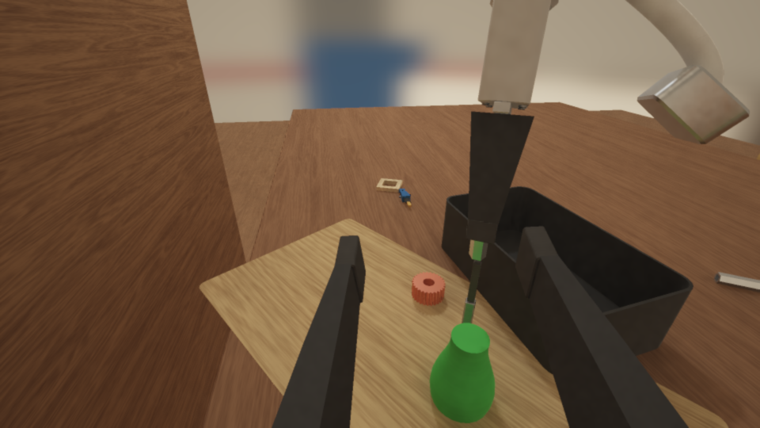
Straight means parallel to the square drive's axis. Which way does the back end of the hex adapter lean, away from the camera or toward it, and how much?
Toward the camera, 16 degrees.
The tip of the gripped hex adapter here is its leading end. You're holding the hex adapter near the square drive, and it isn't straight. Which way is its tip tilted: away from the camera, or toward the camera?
away
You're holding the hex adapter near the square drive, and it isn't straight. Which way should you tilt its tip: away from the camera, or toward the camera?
toward
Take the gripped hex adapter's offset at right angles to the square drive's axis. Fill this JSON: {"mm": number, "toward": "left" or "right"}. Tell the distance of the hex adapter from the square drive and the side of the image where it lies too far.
{"mm": 1, "toward": "left"}
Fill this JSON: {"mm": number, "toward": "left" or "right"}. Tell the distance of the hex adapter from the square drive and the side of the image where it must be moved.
{"mm": 1, "toward": "right"}
